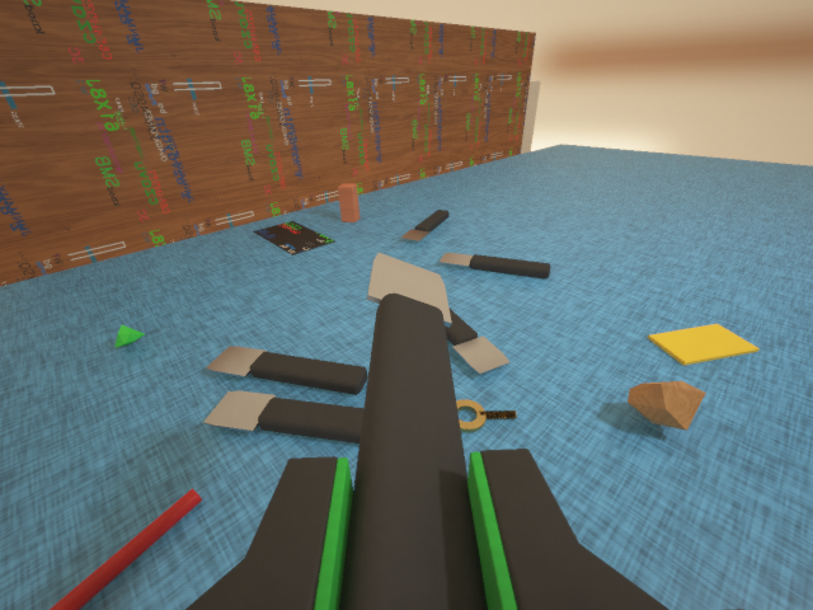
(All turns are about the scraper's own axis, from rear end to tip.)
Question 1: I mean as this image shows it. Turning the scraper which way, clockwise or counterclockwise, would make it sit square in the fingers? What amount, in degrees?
Counterclockwise, 23.5°
